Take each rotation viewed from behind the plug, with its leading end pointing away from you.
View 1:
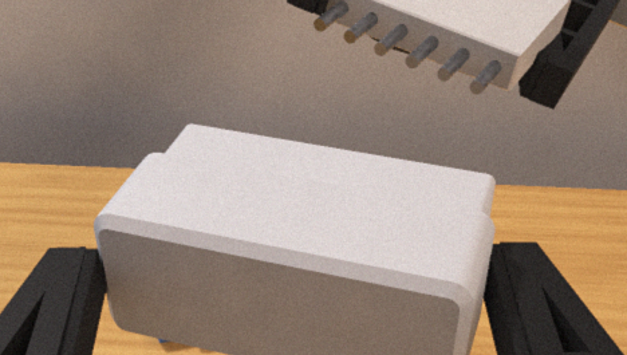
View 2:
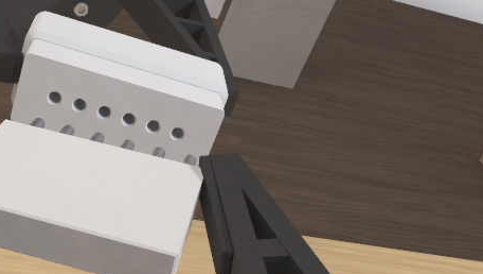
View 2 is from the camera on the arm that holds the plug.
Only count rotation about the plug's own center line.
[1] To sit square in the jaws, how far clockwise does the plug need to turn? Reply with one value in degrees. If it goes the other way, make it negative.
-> -10
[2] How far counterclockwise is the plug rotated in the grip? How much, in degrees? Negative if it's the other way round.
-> -10
